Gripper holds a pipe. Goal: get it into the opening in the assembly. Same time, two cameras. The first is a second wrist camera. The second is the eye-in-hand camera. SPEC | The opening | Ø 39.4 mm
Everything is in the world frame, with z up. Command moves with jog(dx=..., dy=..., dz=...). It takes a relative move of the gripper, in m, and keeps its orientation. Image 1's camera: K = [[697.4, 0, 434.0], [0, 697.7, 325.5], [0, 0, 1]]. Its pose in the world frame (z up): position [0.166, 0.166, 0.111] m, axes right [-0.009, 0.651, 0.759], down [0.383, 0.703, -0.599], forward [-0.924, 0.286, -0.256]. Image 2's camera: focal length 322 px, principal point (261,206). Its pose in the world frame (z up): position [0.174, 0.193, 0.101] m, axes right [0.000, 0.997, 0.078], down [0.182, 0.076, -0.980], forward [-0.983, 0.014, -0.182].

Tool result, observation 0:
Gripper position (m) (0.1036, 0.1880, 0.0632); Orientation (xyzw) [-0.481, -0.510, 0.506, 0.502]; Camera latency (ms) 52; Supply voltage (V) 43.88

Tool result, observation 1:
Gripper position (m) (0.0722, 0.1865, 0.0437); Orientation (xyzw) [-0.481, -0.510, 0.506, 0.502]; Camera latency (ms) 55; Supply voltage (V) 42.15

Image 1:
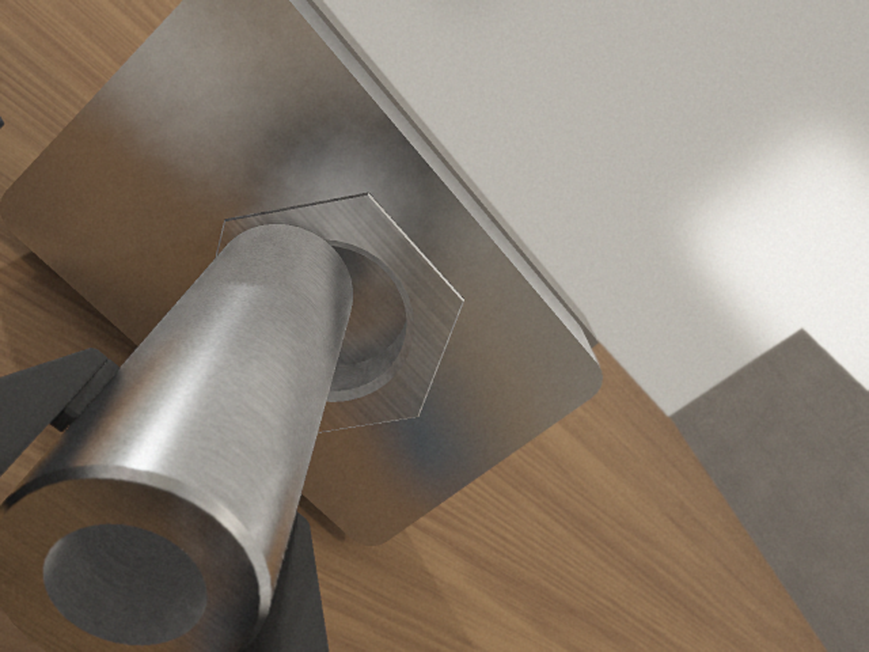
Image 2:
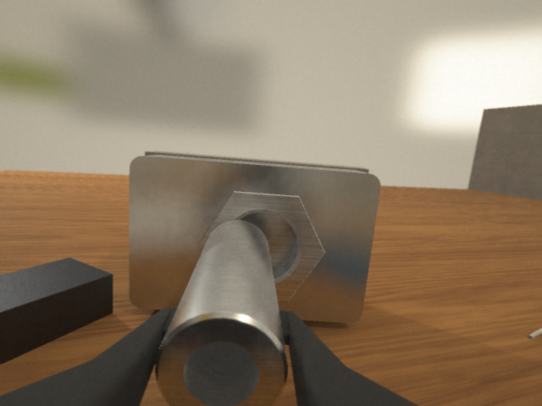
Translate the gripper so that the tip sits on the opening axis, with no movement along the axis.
jog(dx=0.0000, dy=0.0132, dz=0.0018)
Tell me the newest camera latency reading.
55 ms
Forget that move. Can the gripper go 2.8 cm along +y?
jog(dx=0.0000, dy=0.0280, dz=0.0000)
